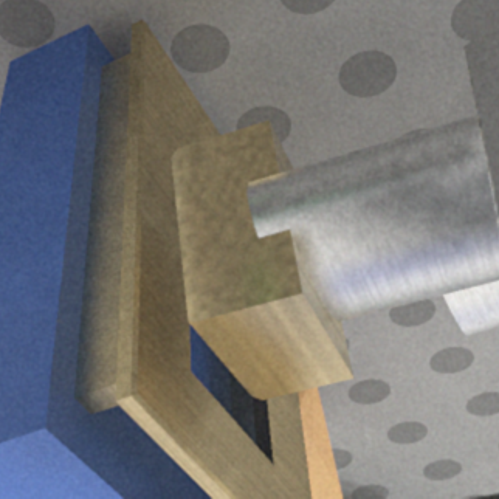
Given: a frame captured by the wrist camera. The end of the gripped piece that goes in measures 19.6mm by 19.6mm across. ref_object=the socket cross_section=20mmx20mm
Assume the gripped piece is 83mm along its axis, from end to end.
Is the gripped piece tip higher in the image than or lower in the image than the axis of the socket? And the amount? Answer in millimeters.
7.3 mm higher
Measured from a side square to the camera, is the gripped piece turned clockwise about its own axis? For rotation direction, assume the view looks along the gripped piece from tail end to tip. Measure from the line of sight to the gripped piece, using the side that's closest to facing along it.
yes
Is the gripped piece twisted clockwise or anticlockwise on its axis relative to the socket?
anticlockwise
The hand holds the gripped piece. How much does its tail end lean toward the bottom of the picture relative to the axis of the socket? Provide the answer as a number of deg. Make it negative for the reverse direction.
4
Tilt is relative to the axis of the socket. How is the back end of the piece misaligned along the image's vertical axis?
Tilted down
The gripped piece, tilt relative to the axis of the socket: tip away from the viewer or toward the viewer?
toward
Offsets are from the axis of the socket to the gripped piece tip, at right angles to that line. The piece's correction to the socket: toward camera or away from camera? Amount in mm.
Away from camera, 11.6 mm.
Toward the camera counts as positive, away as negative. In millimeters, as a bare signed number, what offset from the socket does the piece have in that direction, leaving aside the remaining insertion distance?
11.6
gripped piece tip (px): (212, 278)
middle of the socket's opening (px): (229, 345)
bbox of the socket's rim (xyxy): [186, 228, 273, 465]
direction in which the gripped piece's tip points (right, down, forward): [-0.93, 0.29, 0.23]
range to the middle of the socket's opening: 11.0 cm
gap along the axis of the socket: 4.5 mm
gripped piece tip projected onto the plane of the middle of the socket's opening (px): (173, 292)
